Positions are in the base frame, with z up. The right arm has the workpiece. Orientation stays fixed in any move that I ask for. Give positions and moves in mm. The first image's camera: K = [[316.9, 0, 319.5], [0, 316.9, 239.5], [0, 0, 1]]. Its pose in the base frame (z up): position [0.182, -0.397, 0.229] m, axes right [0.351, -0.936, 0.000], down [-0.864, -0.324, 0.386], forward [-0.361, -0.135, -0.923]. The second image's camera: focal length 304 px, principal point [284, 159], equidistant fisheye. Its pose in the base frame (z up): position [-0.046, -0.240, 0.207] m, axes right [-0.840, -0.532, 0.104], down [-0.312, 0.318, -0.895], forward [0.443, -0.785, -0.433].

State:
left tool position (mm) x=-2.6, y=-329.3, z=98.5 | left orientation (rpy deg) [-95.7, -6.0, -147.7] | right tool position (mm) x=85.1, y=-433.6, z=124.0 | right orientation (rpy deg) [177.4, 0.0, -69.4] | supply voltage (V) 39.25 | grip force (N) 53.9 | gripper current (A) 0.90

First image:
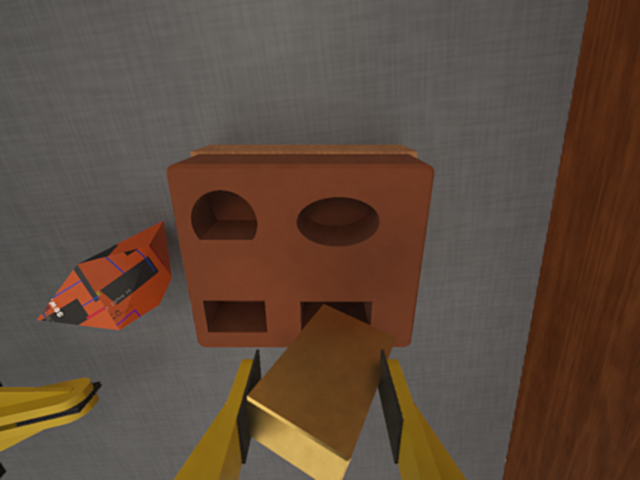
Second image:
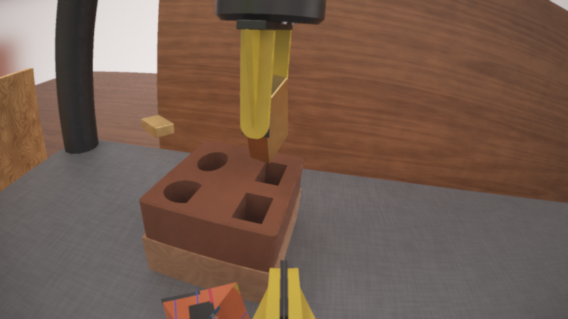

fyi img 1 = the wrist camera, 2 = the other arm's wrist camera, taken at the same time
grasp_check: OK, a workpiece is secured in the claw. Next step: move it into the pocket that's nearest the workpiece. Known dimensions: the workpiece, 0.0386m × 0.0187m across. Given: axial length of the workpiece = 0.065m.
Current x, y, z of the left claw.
x=-2.6, y=-329.3, z=98.5
